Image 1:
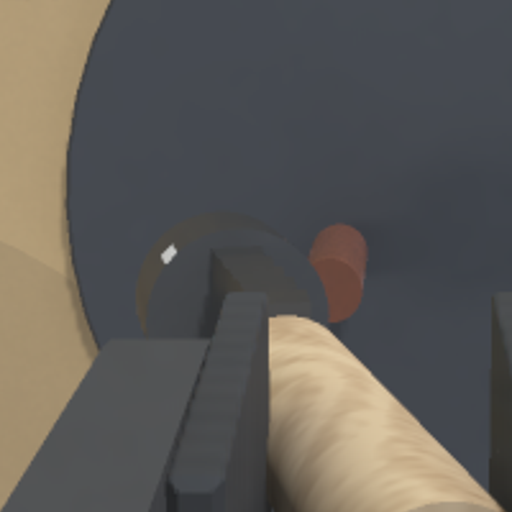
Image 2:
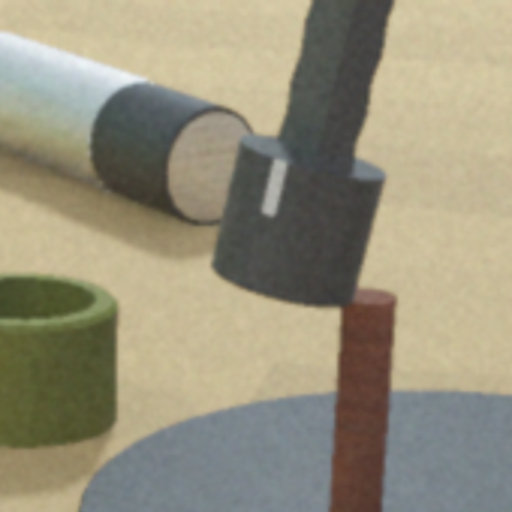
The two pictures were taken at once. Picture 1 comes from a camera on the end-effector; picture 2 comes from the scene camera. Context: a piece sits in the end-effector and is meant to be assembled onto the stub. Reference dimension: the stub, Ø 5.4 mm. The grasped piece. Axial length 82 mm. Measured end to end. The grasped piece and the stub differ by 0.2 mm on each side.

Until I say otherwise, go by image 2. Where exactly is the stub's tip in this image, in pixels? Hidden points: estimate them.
x=369, y=295
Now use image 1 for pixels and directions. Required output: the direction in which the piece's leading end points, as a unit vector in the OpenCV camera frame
[-0.19, -0.14, 0.97]
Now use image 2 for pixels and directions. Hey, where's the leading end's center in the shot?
x=281, y=285
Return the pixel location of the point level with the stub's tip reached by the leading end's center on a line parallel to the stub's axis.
x=281, y=300
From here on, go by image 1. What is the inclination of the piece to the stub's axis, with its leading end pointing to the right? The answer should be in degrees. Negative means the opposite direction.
-11.7
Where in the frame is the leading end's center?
x=220, y=295
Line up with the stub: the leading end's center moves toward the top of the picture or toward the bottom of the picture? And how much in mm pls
0 mm
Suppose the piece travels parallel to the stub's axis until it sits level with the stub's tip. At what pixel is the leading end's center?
x=222, y=292
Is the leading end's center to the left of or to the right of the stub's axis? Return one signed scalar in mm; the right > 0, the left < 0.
-9
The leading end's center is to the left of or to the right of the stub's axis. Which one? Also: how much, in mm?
9 mm left
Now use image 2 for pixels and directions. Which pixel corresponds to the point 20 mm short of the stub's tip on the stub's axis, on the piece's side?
x=383, y=83
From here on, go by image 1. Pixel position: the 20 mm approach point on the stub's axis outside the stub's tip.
x=319, y=330
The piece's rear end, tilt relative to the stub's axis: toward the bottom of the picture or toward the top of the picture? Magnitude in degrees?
0.4° down
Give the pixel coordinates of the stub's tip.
x=329, y=290
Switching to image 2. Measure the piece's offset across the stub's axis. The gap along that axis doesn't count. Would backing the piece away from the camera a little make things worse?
No
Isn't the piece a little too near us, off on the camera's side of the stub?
Yes
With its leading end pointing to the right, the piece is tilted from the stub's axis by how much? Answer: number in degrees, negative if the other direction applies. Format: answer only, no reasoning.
-11.2
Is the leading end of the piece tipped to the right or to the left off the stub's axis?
Left
